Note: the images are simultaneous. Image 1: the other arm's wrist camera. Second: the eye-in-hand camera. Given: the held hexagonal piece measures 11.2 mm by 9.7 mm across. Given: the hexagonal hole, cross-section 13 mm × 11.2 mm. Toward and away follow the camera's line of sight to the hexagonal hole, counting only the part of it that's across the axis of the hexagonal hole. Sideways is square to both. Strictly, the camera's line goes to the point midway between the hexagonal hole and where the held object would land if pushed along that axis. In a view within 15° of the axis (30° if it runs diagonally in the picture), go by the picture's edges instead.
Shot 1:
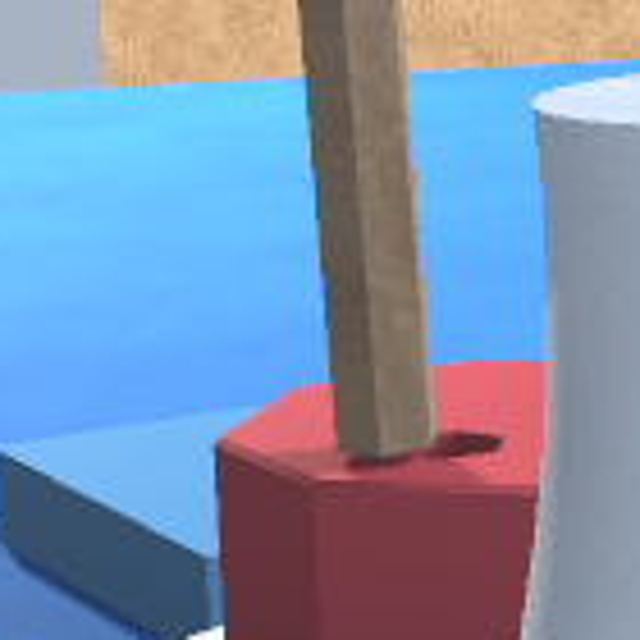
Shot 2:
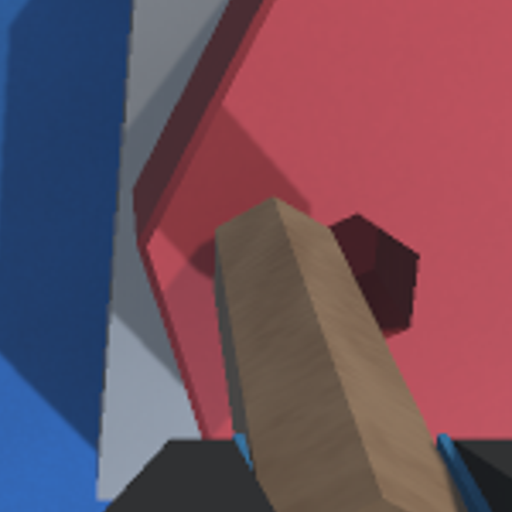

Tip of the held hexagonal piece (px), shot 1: [387, 443]
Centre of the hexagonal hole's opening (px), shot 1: [447, 445]
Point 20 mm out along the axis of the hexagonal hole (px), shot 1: [438, 253]
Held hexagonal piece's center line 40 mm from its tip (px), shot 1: [354, 53]
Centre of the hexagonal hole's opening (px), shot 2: [349, 287]
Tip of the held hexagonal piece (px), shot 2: [271, 261]
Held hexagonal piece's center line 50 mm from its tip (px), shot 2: [326, 445]
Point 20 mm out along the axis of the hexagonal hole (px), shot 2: [385, 353]
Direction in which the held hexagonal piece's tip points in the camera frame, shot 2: [0.03, -0.24, 0.97]
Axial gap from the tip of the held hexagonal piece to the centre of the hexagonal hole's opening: 1.4 mm
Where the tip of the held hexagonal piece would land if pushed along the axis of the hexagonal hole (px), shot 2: [270, 257]
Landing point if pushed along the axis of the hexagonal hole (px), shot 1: [387, 456]
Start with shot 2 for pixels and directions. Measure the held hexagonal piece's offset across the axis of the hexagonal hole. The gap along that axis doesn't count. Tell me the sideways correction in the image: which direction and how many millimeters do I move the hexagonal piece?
Right, 5.0 mm
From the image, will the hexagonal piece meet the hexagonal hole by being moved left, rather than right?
No
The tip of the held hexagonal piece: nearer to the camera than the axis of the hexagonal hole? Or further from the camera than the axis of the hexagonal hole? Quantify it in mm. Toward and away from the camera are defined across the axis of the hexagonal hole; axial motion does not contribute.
Nearer, 5.3 mm
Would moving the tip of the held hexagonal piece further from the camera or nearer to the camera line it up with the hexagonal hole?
Further
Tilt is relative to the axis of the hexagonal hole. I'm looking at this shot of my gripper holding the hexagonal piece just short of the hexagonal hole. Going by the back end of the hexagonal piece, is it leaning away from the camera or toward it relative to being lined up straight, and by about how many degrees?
Toward the camera, 2°
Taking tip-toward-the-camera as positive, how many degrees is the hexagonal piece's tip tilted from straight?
-2 degrees
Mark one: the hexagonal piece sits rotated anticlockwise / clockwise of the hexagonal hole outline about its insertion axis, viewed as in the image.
anticlockwise
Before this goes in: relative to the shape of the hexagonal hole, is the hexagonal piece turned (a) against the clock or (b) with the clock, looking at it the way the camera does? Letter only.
a
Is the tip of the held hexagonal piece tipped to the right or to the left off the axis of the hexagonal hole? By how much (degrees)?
Right, 1°
